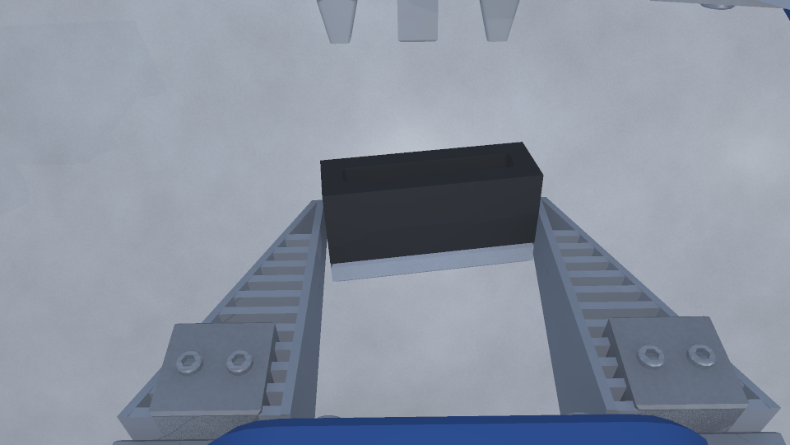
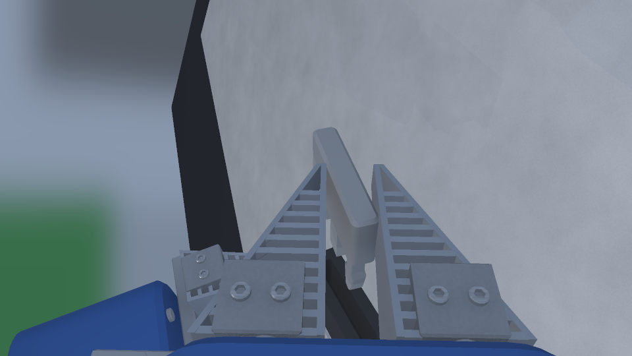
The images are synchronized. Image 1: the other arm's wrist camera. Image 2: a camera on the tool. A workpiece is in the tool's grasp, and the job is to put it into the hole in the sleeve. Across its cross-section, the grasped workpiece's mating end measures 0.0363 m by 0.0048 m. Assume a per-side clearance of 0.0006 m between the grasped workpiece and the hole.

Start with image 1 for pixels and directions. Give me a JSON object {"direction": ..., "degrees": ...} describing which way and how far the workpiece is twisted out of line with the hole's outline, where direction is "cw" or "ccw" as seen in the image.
{"direction": "cw", "degrees": 10}
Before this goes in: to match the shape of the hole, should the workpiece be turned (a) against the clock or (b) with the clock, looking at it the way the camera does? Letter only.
a
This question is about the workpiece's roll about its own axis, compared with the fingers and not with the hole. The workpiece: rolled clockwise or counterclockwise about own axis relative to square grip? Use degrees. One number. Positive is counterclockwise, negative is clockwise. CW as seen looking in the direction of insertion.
17
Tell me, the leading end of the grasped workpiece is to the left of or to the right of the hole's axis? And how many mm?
left, 2 mm
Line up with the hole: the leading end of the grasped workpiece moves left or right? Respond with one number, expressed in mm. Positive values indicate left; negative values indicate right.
-2
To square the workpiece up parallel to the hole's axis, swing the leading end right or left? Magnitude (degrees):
0°
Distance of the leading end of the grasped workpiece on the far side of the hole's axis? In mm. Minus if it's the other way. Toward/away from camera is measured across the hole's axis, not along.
-2
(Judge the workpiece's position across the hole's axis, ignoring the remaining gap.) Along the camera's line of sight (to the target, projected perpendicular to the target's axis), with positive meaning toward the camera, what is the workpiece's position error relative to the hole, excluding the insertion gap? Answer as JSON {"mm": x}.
{"mm": 2}
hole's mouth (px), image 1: [428, 167]
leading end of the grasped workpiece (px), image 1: [418, 38]
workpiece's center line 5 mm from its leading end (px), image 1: [417, 11]
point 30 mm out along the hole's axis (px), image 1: [427, 29]
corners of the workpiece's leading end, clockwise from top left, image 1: [332, 35], [504, 33], [507, 41], [329, 43]
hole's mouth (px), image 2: [345, 298]
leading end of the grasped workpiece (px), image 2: [340, 247]
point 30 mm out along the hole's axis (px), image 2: [348, 248]
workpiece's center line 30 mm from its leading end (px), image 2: [342, 183]
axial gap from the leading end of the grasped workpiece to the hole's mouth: 29 mm
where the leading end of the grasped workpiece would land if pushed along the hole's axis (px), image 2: [338, 295]
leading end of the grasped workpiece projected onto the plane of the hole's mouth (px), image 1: [419, 172]
